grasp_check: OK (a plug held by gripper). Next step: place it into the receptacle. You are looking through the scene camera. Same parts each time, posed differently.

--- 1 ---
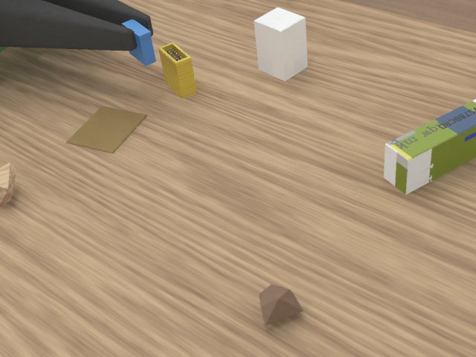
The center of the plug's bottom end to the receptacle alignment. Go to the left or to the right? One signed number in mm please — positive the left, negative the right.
-22.7

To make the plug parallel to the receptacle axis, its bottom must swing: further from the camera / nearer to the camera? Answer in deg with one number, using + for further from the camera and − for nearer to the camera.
0

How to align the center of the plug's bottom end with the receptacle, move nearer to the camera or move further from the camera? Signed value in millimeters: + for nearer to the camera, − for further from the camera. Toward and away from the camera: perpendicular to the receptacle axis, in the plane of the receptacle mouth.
-8.4

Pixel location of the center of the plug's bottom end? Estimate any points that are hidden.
[142, 57]

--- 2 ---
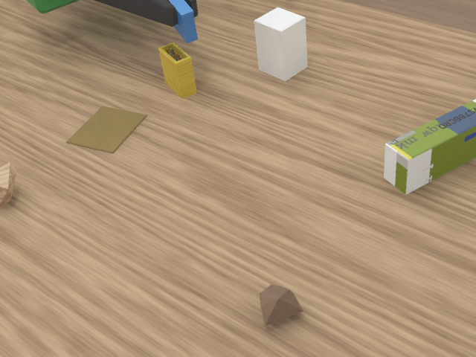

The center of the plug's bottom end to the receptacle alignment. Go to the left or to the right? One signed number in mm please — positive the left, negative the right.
10.4

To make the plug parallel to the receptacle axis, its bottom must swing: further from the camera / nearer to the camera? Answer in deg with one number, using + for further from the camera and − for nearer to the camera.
-6

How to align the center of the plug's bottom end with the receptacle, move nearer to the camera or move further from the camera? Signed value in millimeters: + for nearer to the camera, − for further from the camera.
0.2

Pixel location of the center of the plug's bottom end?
[185, 33]

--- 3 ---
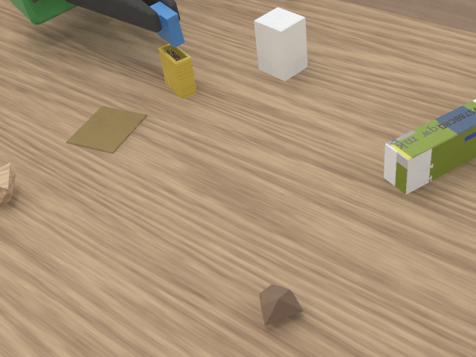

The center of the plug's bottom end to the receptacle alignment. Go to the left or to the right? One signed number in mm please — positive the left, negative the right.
-0.3

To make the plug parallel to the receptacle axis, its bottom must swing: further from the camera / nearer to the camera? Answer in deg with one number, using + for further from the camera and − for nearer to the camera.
-3

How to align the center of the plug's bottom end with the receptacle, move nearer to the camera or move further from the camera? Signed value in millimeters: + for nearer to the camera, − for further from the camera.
2.1

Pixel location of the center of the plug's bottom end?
[171, 39]
